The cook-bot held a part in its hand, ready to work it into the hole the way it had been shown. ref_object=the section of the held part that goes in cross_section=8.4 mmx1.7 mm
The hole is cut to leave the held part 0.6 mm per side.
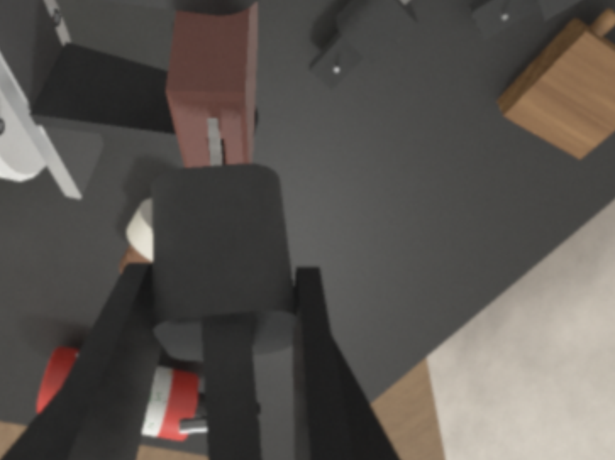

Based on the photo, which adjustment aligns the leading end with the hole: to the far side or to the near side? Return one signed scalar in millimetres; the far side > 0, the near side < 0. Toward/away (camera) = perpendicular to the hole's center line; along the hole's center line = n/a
9.6
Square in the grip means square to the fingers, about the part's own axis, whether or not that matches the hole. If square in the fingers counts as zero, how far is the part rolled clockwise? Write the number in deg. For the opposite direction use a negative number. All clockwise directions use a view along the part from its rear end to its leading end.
0.0
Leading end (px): [214, 133]
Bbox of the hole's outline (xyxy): [208, 139, 226, 169]
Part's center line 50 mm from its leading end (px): [234, 413]
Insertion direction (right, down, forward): [0.02, -0.93, 0.37]
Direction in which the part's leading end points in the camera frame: [-0.10, -0.93, 0.36]
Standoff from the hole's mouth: 2.4 mm
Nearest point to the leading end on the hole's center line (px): [217, 165]
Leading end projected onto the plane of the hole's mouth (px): [215, 122]
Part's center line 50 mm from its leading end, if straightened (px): [192, 414]
